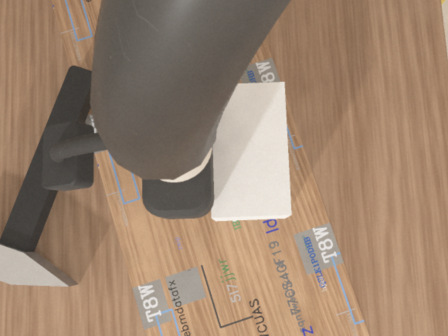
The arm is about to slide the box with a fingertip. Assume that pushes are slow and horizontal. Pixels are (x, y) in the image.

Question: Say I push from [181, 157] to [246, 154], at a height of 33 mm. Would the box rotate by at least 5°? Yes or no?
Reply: No
